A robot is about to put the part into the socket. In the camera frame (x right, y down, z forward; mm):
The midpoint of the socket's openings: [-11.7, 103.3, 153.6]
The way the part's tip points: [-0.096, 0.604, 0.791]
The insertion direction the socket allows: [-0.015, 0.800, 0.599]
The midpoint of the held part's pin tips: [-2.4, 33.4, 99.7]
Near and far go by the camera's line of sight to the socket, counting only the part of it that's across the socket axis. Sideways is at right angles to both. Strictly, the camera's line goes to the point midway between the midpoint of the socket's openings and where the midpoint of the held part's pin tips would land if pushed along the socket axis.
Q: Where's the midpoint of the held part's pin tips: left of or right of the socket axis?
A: right
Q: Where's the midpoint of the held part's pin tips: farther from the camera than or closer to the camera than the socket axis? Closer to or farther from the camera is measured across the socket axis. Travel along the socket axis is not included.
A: closer
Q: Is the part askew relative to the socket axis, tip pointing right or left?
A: left
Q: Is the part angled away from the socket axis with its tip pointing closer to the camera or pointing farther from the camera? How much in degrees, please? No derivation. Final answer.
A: 16 degrees farther
